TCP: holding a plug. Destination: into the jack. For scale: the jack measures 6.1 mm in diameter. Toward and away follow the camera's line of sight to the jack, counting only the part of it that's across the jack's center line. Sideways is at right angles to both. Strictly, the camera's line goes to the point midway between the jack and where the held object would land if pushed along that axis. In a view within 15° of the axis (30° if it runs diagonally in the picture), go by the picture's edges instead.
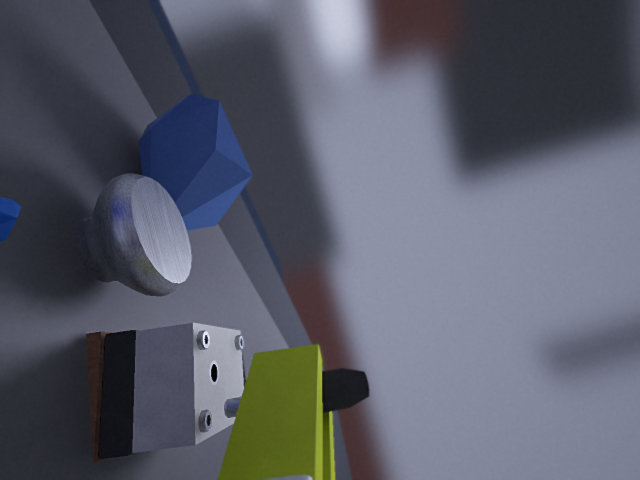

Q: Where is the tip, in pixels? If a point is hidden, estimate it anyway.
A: (225, 409)

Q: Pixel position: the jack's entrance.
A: (214, 372)

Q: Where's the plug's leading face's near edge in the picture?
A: (224, 409)

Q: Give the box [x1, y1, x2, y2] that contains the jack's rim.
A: [210, 363, 217, 382]

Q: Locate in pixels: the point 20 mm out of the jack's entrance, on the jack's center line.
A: (269, 365)

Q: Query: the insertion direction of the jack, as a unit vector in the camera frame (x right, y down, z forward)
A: [-0.99, 0.16, 0.07]

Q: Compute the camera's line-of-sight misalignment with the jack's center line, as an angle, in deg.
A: 68 degrees

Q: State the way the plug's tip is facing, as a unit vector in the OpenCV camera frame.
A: [-0.98, 0.11, -0.14]

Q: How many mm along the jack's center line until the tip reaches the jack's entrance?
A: 7.6 mm

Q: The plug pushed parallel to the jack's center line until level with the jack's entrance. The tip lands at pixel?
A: (201, 412)

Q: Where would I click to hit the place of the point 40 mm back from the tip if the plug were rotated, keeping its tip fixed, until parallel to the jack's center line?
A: (351, 392)

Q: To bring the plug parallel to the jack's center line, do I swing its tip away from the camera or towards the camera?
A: Away

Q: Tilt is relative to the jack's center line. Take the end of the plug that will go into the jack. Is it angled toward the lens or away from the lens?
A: Toward the lens

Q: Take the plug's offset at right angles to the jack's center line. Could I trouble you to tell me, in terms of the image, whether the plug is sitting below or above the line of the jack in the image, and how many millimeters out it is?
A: Below, 11.6 mm

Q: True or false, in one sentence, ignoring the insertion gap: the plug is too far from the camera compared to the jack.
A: False, it is not too far from the camera.

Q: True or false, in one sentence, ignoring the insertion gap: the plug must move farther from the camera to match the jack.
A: True, it must move farther from the camera.
